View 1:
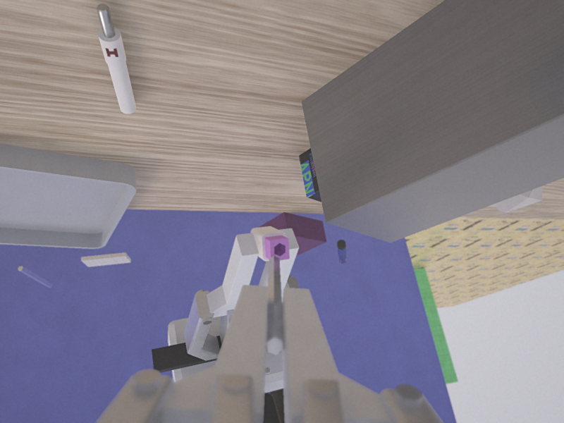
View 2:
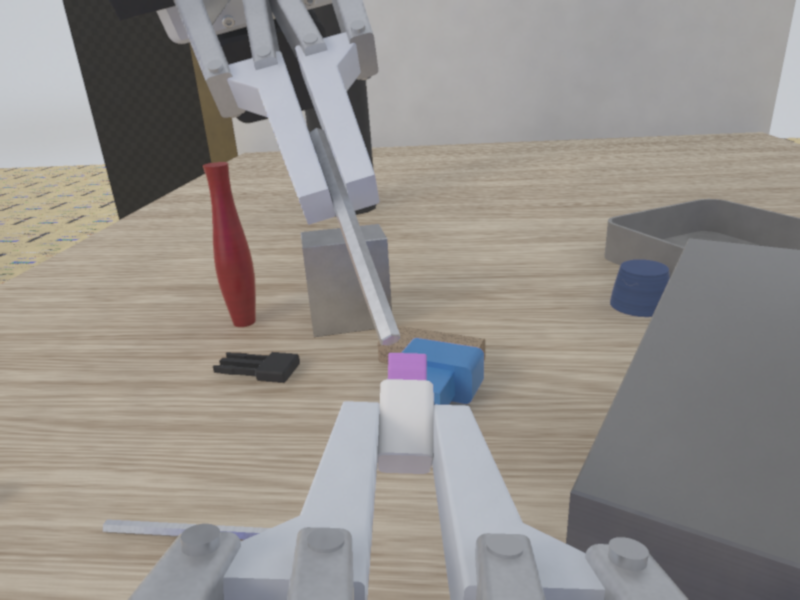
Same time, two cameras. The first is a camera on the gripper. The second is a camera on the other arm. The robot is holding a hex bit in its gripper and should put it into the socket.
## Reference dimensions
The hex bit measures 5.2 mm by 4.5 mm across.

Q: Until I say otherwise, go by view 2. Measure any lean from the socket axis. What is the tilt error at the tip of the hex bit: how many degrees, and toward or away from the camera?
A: 2.2° away from the camera
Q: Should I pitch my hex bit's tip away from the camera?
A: No.
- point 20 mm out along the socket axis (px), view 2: (408, 292)
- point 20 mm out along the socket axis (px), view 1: (298, 260)
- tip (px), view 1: (274, 261)
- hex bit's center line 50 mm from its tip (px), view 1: (274, 310)
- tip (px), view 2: (390, 340)
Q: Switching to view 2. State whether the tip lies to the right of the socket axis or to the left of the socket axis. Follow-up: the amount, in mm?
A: left, 3.9 mm
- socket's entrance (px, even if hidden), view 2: (406, 363)
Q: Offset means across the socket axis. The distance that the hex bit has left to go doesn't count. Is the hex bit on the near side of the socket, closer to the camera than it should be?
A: Yes
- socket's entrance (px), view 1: (279, 249)
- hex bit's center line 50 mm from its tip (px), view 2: (335, 186)
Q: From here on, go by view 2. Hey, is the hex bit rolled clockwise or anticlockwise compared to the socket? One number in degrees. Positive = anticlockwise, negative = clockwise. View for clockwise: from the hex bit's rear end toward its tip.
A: 2.8
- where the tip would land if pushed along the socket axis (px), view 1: (271, 259)
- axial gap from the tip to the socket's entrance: 3.7 mm
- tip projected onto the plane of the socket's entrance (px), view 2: (390, 354)
